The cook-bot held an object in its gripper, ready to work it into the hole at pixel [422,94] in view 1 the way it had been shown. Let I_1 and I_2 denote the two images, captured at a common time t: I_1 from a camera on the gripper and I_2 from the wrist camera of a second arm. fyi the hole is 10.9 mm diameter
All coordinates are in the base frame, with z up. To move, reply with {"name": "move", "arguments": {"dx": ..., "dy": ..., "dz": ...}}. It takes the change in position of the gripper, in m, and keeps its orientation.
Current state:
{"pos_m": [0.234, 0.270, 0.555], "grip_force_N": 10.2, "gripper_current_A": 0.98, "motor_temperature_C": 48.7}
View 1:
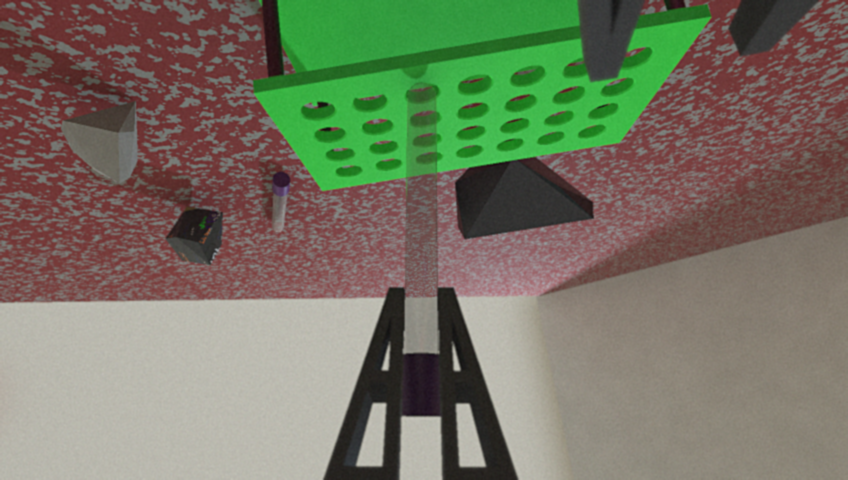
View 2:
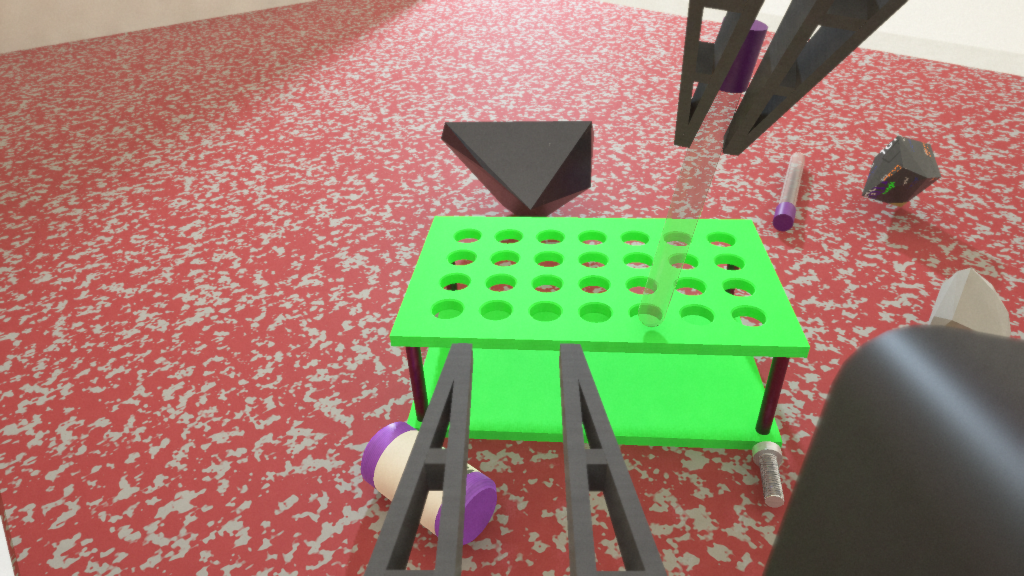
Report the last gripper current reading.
0.98 A

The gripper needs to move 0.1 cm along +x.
{"name": "move", "arguments": {"dx": 0.001, "dy": 0.000, "dz": 0.000}}

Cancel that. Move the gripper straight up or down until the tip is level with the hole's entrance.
{"name": "move", "arguments": {"dx": 0.000, "dy": 0.000, "dz": -0.001}}
